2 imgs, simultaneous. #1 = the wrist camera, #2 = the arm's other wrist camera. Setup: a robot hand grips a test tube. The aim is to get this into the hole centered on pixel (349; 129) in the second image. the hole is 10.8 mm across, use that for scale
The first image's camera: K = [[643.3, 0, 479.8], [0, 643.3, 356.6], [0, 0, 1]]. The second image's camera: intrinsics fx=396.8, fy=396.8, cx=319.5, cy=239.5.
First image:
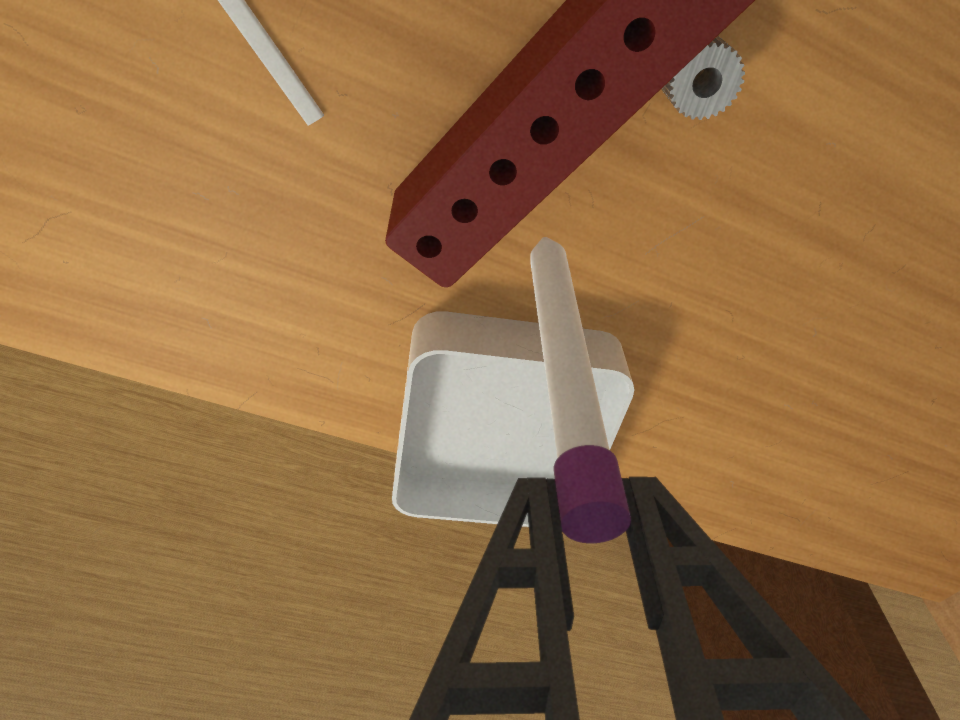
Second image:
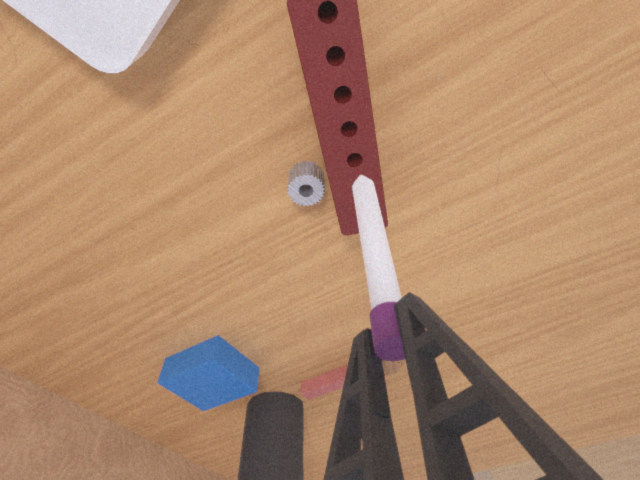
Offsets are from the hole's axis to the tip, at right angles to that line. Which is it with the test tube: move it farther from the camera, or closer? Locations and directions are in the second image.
Move it farther from the camera, 8.1 mm.

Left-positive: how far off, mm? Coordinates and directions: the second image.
-1.6 mm

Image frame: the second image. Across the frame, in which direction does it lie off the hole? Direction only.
right
